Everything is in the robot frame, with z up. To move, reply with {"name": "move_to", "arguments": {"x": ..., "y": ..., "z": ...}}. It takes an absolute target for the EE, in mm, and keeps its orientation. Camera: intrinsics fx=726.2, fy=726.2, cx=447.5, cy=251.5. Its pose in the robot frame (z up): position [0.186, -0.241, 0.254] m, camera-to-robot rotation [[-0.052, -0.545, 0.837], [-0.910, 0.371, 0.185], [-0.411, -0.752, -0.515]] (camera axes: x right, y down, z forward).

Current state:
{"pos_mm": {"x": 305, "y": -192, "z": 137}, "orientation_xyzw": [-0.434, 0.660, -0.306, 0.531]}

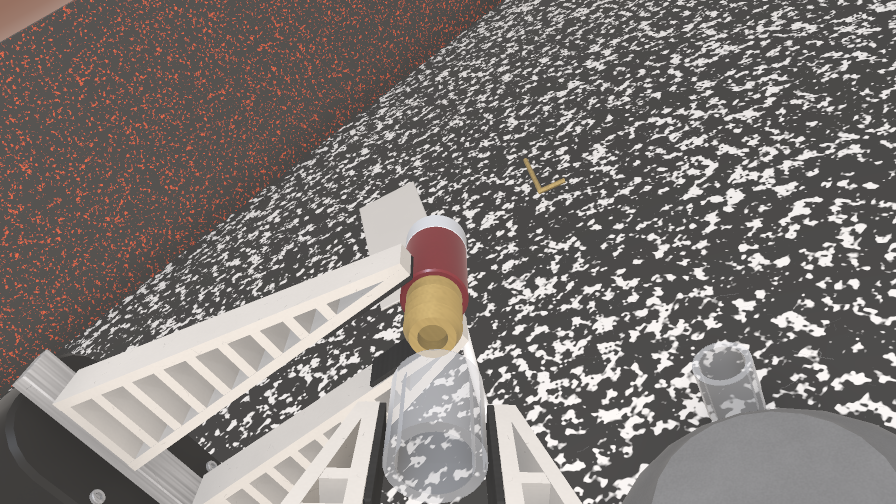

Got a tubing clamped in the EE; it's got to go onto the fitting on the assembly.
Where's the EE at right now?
{"x": 305, "y": -192, "z": 137}
